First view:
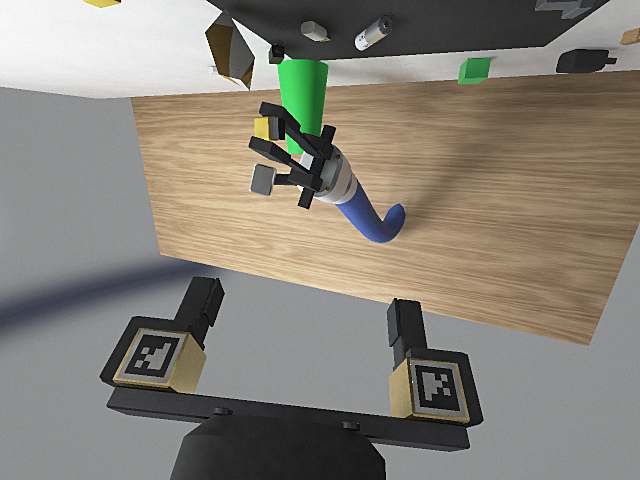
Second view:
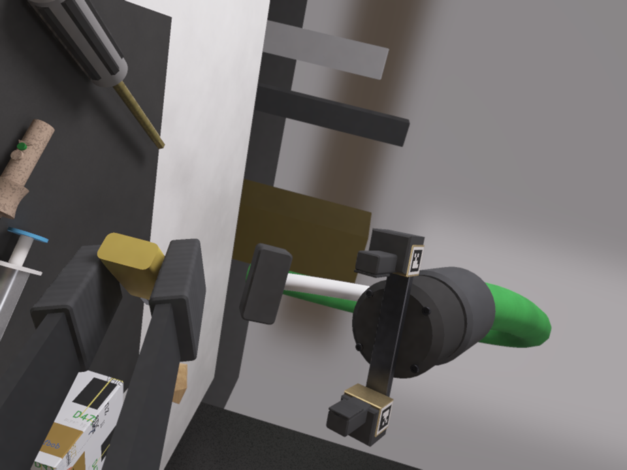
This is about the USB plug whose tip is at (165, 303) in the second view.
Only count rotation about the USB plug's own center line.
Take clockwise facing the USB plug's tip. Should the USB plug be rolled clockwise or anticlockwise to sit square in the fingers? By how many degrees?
Clockwise, 22 deg
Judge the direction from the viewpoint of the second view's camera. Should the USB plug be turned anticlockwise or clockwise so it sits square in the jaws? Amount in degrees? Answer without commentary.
Anticlockwise, 22 deg
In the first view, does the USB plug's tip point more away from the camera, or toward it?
Toward
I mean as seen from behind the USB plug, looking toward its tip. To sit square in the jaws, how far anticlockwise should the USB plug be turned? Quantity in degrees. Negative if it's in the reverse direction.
22
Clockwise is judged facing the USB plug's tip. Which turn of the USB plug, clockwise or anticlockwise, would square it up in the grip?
Clockwise
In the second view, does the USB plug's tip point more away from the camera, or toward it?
Away
